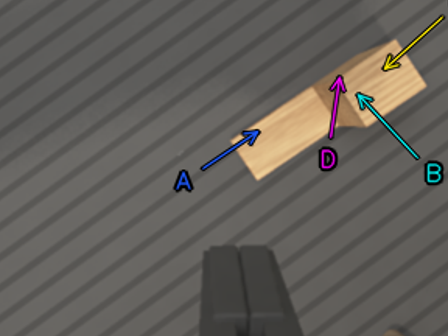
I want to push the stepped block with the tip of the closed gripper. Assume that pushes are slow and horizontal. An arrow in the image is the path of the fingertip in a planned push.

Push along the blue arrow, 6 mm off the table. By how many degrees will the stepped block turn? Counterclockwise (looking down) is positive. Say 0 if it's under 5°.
0
